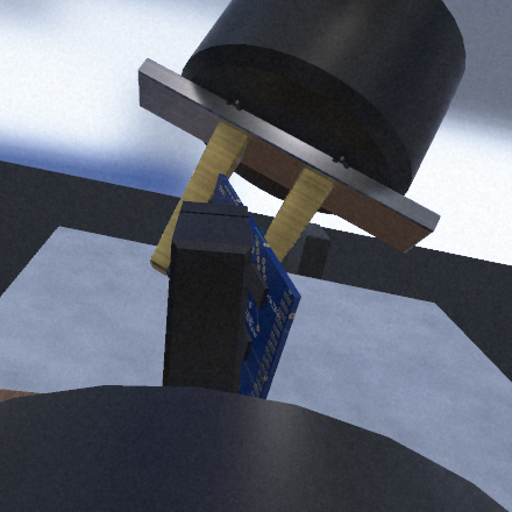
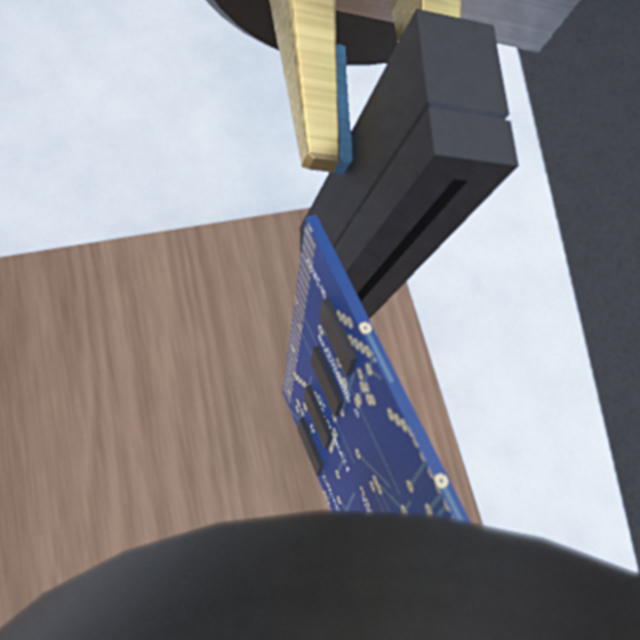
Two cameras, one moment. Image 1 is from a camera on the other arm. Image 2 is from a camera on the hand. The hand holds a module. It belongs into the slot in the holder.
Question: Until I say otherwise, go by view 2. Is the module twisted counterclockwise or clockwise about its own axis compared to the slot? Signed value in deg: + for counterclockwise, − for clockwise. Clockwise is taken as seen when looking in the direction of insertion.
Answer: 7.0
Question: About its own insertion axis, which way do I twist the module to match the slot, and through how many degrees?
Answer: Clockwise, through 7.0 degrees.
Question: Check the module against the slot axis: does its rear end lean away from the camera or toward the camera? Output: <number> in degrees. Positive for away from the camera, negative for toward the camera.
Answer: -7.6
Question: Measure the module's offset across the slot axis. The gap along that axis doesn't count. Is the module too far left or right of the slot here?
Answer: left
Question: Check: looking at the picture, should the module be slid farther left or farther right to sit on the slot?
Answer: Farther right
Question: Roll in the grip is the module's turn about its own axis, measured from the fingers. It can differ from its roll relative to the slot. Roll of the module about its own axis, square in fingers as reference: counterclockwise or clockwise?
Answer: Clockwise
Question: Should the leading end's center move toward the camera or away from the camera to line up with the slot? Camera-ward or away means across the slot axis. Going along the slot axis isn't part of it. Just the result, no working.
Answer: Toward
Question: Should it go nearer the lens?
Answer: Yes
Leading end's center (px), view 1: [260, 407]
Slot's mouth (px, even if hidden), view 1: [201, 368]
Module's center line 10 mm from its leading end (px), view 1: [246, 373]
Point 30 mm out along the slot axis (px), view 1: [206, 305]
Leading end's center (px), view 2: [295, 319]
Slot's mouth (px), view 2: [386, 266]
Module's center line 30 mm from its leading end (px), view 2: [368, 483]
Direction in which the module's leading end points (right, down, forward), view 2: [-0.43, -0.78, 0.45]
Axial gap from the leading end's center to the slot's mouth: 6.1 mm
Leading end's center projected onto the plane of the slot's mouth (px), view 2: [294, 286]
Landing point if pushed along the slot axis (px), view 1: [262, 425]
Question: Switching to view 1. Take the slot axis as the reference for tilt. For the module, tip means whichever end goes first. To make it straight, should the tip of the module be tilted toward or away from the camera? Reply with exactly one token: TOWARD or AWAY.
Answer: TOWARD
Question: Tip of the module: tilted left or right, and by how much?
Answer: Right by 15.6°
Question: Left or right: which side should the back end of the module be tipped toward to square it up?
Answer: Right
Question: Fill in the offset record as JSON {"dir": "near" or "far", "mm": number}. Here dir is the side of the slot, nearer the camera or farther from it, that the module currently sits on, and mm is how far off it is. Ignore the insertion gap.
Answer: {"dir": "far", "mm": 12.4}
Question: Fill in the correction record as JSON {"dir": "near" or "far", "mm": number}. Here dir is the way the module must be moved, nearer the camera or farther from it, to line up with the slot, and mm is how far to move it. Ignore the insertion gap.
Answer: {"dir": "near", "mm": 12.4}
